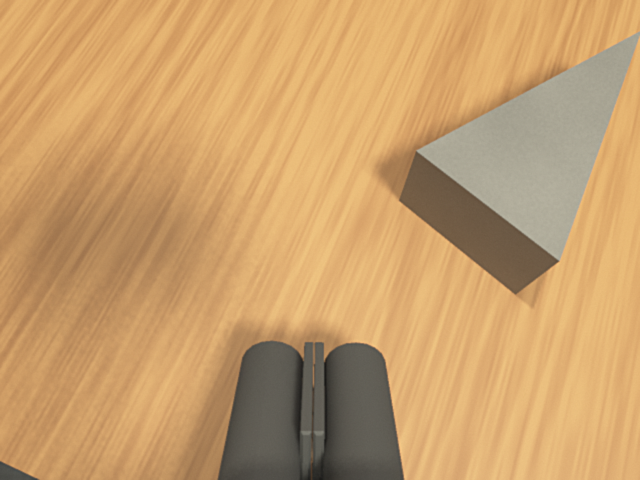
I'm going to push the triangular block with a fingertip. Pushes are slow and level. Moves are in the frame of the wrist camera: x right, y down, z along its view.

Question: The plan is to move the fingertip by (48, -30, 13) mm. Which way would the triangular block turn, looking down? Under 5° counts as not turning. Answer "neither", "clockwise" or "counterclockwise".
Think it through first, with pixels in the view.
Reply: The push goes from (313, 372) to (515, 232).
In the view, it goes mostly right.
The center of mass is at (521, 167). Projected to the push's height, it's at (527, 160).
The push's line passes below the center of mass.
Pushing right, below the center of mass, turns it counterclockwise.
Answer: counterclockwise

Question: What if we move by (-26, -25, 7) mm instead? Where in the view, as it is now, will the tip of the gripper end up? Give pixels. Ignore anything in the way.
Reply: (199, 253)
